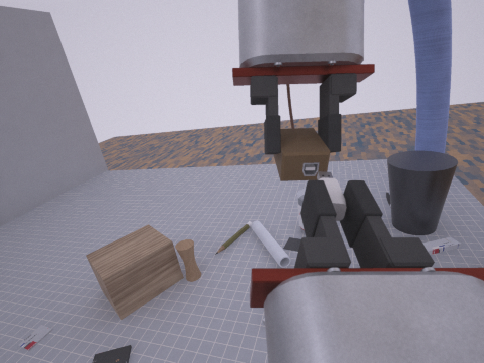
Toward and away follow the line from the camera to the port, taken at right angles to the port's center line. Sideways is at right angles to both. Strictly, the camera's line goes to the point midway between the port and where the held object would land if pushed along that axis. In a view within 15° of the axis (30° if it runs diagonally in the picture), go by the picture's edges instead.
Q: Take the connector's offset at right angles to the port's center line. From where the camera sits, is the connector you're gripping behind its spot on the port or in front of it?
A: Behind
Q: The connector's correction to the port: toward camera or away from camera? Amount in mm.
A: Toward camera, 4.2 mm.
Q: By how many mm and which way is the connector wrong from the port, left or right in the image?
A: 5.1 mm right
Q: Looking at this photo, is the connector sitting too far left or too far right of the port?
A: It's sitting too far right.
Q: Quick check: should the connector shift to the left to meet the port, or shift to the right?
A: It should shift to the left.
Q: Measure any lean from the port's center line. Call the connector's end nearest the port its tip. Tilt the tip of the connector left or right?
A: Left
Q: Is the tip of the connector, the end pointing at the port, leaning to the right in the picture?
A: Yes
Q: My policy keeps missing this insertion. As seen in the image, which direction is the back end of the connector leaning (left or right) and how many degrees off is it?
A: Left, 5.6 degrees
